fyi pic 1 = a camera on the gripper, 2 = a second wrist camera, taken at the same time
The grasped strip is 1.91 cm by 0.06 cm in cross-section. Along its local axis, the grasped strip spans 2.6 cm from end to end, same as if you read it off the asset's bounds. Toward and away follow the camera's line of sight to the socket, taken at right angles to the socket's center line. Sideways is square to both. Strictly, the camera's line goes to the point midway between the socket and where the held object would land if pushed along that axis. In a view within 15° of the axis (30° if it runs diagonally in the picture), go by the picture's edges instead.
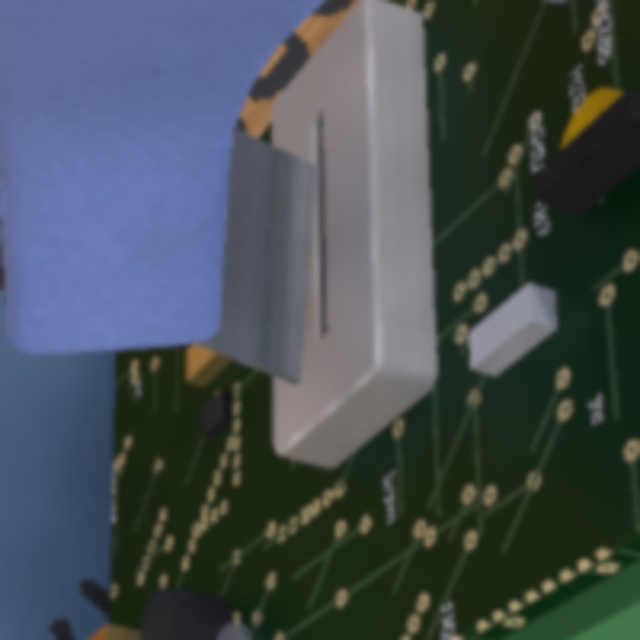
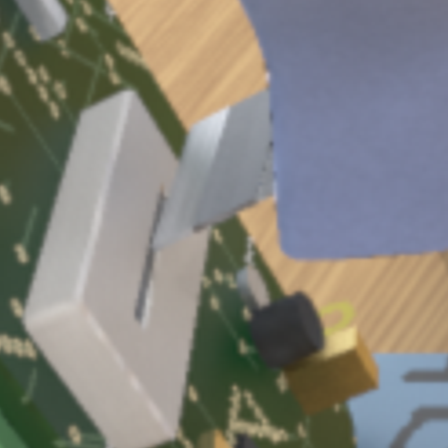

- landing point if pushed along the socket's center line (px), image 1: (333, 281)
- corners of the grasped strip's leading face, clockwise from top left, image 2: (191, 127), (194, 132), (155, 250), (151, 244)
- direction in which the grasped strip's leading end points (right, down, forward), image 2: [-0.85, 0.27, 0.45]
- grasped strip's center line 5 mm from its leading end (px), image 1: (250, 248)
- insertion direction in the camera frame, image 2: [-0.89, 0.29, 0.36]
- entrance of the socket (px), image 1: (319, 224)
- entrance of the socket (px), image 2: (153, 253)
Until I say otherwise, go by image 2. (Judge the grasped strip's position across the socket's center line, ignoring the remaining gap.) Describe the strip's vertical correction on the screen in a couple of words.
Move it down
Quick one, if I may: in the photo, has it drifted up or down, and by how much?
Up, 4.3 mm
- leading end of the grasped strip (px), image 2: (174, 186)
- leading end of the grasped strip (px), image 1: (307, 273)
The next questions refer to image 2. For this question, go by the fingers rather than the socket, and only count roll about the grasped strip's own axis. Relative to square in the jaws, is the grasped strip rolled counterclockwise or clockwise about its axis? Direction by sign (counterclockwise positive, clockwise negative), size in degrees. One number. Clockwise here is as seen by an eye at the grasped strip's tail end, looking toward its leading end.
-15.4
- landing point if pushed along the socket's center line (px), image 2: (150, 196)
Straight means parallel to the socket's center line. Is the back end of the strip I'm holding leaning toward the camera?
Yes.
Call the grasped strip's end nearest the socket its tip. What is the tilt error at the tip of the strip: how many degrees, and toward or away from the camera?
5.5° away from the camera
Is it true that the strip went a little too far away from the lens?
Yes
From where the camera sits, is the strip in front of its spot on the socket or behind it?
behind
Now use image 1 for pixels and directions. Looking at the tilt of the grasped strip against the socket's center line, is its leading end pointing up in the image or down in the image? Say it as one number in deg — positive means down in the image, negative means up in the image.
5.7
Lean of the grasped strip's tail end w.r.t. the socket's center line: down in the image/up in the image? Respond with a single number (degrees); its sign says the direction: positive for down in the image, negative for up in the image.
-5.7
